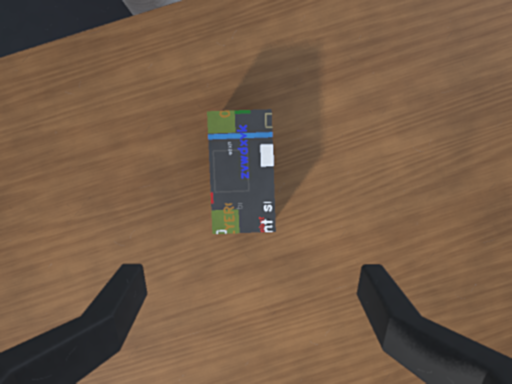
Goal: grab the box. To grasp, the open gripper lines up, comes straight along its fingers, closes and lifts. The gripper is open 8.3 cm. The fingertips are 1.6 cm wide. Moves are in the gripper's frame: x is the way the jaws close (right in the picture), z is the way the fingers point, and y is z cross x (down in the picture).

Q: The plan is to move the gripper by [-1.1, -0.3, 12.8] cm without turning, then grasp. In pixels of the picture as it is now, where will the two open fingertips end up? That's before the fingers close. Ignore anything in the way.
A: [186, 170] and [291, 170]

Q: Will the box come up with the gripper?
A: No.

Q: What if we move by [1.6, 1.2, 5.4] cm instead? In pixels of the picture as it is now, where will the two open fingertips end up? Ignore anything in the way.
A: [208, 234] and [352, 234]

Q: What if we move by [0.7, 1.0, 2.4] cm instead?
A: [179, 263] and [353, 264]

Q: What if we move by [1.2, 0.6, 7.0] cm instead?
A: [204, 213] and [338, 214]
